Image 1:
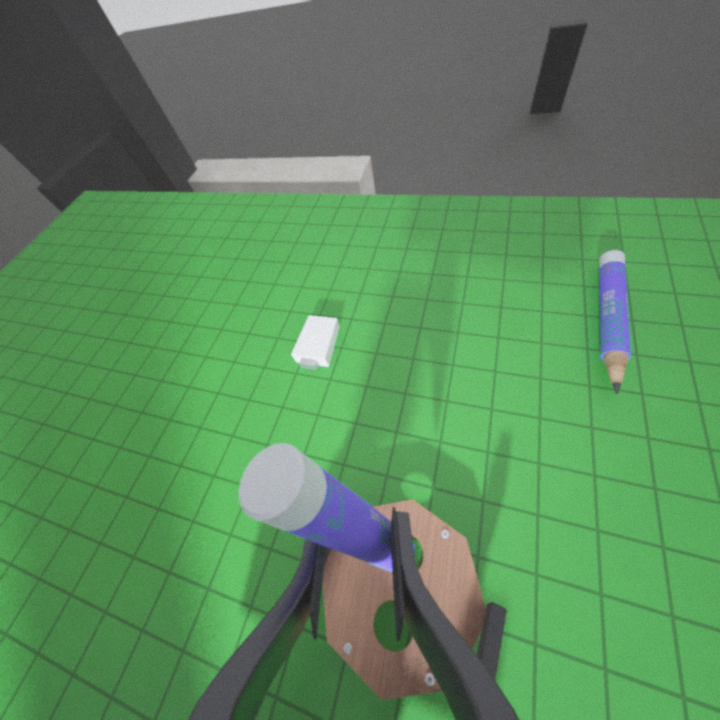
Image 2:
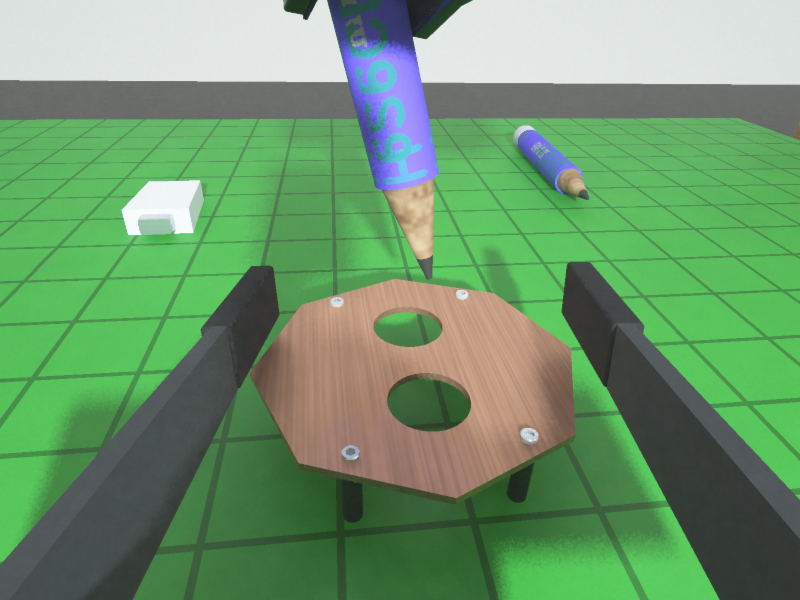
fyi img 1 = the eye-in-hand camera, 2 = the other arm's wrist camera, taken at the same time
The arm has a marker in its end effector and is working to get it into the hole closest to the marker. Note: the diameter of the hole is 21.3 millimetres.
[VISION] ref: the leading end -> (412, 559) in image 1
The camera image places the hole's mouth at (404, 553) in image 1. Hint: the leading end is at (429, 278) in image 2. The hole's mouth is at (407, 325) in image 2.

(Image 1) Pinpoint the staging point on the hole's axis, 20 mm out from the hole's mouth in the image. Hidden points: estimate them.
(402, 553)
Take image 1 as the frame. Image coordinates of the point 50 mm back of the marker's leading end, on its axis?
(381, 542)
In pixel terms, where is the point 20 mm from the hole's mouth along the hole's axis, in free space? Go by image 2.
(410, 268)
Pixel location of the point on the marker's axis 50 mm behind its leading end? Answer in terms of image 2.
(388, 99)
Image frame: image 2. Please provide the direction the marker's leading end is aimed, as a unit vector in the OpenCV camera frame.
[0.22, 0.85, 0.47]
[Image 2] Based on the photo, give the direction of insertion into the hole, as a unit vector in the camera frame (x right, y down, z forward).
[-0.03, 0.85, 0.53]
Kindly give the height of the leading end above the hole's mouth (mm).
17 mm
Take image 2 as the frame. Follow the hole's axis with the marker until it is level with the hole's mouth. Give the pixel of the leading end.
(426, 327)
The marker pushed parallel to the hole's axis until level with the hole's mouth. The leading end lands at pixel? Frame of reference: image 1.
(413, 559)
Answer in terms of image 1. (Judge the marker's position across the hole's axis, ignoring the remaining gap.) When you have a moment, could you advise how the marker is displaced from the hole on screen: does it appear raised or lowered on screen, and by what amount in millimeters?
Lowered, 3 mm
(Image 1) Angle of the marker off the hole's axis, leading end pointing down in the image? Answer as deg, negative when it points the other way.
8
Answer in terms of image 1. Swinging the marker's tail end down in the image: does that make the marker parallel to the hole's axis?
Yes
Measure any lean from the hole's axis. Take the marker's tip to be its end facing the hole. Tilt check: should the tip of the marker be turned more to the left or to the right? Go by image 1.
left
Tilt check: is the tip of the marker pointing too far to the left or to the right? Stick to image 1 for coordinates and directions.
right
